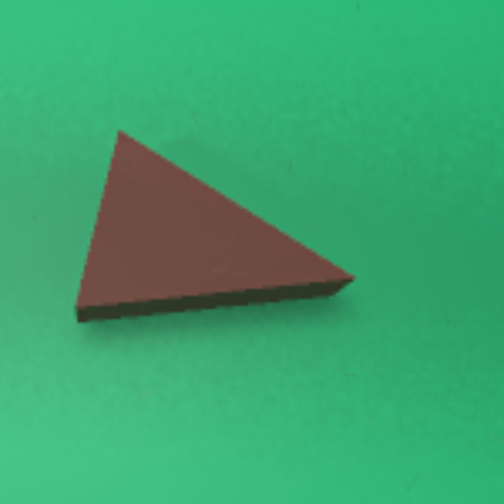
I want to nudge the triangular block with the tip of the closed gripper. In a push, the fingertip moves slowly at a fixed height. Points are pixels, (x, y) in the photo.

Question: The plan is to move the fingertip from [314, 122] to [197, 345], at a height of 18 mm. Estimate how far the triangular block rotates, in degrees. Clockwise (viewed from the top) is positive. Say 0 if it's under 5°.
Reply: 61
